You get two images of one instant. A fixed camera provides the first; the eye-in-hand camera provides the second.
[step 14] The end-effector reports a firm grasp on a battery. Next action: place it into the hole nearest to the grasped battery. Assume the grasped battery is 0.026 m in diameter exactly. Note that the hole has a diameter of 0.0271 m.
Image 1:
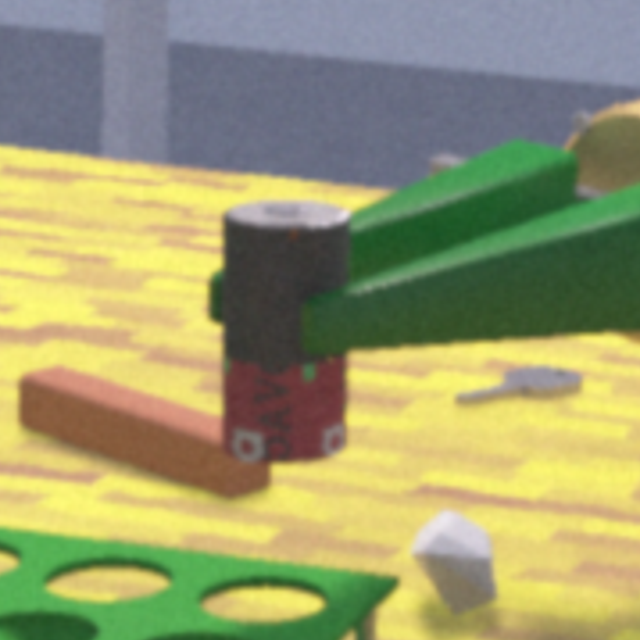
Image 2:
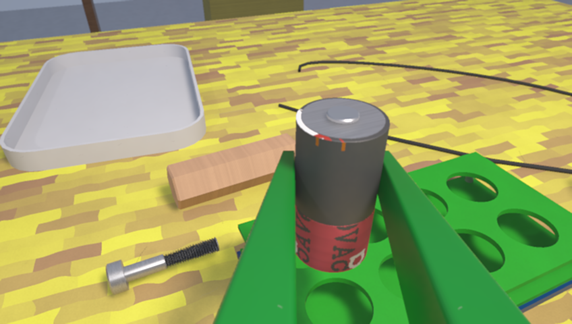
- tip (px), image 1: [284, 447]
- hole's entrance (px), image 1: [263, 597]
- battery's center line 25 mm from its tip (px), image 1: [285, 330]
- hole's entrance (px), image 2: [339, 305]
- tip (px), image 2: [329, 243]
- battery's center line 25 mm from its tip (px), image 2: [335, 187]
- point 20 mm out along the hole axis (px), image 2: [343, 271]
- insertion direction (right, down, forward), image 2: [0.01, 0.82, 0.57]
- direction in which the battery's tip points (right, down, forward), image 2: [-0.01, 0.82, 0.57]
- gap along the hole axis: 34.1 mm
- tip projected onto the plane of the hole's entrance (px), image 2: [324, 304]
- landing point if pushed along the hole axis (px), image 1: [280, 604]

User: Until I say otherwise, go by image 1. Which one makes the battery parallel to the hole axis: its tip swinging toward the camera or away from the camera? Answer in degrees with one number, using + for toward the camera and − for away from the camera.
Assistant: -1

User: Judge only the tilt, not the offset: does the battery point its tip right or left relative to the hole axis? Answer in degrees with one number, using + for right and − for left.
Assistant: 1

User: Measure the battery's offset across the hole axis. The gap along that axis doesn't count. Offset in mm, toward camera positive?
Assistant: 4.4 mm

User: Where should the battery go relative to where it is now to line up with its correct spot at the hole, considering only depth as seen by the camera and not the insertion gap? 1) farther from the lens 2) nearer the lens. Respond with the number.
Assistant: 1

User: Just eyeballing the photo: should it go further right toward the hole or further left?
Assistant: It should go further left.

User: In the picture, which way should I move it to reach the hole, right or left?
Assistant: left

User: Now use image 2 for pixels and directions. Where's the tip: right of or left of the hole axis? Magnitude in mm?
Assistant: 5.7 mm left
